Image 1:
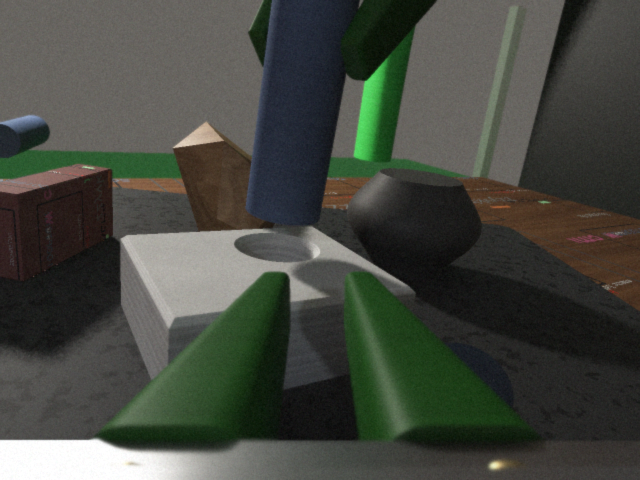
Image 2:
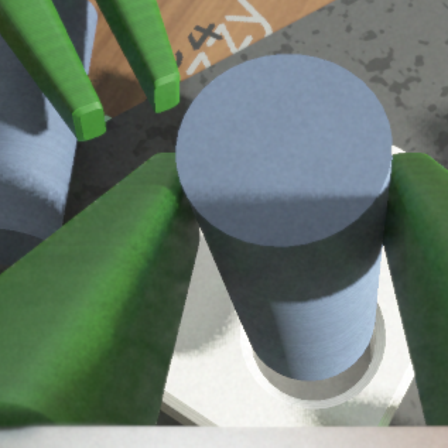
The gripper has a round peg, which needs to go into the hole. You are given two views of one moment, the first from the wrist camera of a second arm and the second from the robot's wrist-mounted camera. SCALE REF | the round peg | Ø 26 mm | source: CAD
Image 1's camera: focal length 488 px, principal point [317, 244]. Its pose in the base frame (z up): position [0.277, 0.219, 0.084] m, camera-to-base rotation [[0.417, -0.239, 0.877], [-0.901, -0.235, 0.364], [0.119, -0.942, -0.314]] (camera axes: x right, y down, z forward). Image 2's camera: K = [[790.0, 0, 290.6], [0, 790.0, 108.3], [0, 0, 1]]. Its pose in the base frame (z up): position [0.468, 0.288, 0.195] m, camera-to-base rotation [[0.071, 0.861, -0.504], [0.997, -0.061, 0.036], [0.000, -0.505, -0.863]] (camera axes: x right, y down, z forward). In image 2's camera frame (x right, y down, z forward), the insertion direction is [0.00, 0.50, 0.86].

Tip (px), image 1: [282, 212]
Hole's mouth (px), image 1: [277, 246]
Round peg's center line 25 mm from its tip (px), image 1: [294, 141]
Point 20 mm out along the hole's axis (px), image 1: [282, 192]
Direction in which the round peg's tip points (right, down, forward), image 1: [-0.17, 0.92, 0.34]
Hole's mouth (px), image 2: [313, 332]
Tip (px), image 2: [309, 312]
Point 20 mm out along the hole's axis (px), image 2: [315, 304]
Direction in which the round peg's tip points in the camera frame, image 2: [0.06, 0.51, 0.86]
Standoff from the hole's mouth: 13.0 mm
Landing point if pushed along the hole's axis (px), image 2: [307, 330]
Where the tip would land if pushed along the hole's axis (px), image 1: [279, 247]
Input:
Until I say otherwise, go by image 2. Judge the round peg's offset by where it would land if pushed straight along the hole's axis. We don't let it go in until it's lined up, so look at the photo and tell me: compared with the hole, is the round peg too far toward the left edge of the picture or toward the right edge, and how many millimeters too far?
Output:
Toward the left edge, 1.1 mm
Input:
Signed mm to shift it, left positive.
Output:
-1.1 mm
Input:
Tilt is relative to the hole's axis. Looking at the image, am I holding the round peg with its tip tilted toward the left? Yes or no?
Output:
No
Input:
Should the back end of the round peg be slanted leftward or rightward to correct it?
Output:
It should be slanted rightward.
